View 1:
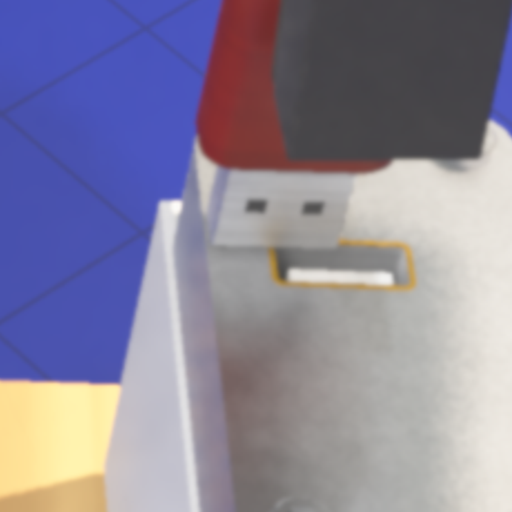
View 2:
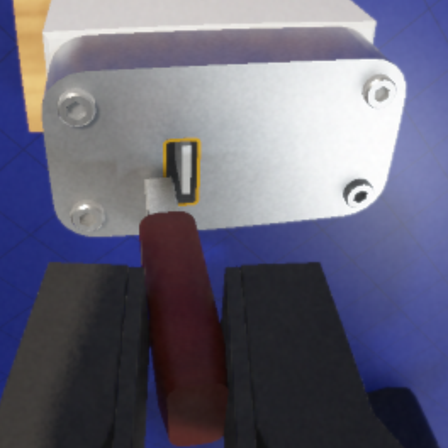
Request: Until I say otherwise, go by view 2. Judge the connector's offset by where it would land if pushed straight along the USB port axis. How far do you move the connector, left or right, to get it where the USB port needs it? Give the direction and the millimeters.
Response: 4.5 mm right

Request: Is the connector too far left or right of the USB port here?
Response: left

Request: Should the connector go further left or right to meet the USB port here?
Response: right

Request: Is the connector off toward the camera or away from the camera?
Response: away from the camera
